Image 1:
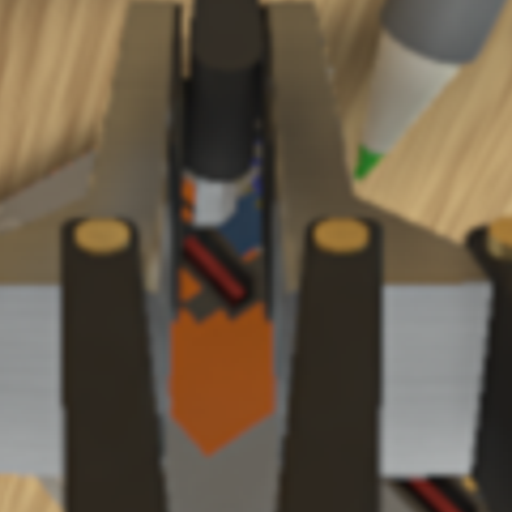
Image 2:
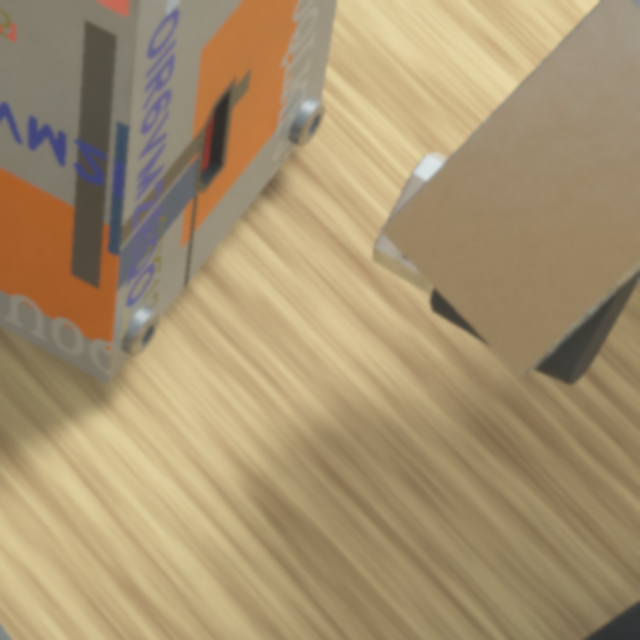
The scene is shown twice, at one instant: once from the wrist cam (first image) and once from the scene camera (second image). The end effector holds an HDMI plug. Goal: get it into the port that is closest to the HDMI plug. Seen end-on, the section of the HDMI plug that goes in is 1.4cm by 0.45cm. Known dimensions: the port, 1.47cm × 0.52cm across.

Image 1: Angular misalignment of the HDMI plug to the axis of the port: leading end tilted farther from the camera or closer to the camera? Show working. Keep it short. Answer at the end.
If it were straight, the HDMI plug would be seen about 36° from end-on
It's seen about 39° from end-on
Its back end leans 39 - 36 = 3° farther from the camera, so its leading end points closer to the camera
Answer: closer

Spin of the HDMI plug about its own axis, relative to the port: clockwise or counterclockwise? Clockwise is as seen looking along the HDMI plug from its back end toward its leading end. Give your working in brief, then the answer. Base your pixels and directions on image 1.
Across its leading end, its midline runs from (195, 178) to (233, 179)
Matched to the port, that would run from (199, 187) to (229, 170)
So it's rolled about 38° clockwise
Answer: clockwise

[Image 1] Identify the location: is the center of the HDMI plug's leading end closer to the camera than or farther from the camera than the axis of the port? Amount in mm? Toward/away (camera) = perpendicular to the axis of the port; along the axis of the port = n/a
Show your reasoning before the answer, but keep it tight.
Image 1: leading end at (214, 179), port at (214, 263)
Image 2: leading end at (399, 206), port at (214, 142)
Let g be the gap along the axis, d the offset away from image 1's camera, and s the offset to the right in image 1
s ≈ 0.1 mm
In image 1 it looks 10.1 mm out along the axis: 0.55 g + 0.84 d = 10.1
In image 2 it looks 22.2 mm out along the axis: 0.96 g + 0.08 d - 0.27 s = 22.2
Solving: g = 23.4 mm, d = -3.3 mm
Answer: 3.3 mm closer

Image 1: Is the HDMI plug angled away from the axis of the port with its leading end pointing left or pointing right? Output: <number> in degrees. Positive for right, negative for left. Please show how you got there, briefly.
Leading end at (214, 179)
20 mm back along its center line: (223, 66)
If it were straight, that would be at (213, 72)
The difference has a component of 9.6 px right
At about 9.13 px/mm, that's 9.6 / 9.13 = 1.1 mm
Its back end leans asin(1.1 / 20) = 3° that way, so its leading end points left
Answer: -3
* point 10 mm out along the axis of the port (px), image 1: (213, 220)
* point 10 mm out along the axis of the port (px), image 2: (287, 180)
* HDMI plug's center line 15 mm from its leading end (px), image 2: (510, 272)
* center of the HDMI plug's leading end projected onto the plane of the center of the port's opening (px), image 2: (224, 117)
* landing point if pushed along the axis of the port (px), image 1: (215, 284)

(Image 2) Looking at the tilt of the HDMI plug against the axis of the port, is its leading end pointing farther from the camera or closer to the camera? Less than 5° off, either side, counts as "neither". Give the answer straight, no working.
neither

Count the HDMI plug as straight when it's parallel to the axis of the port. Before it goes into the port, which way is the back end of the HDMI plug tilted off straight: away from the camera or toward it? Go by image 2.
The back end is tilted 2° toward the camera.

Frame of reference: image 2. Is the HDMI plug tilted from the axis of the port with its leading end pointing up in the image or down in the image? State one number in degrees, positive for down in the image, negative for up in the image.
-3

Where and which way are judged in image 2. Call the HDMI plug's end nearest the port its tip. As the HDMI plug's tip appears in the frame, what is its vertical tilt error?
Tip tilted up
